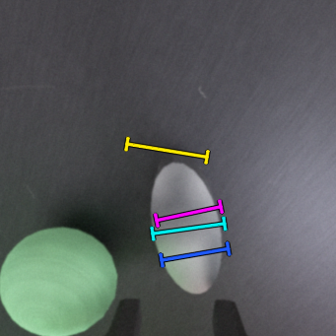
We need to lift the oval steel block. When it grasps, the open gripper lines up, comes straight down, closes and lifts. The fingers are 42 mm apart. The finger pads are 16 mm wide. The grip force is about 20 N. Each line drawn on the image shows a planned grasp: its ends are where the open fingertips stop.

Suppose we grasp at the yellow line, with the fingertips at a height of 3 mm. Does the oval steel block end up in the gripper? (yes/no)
no
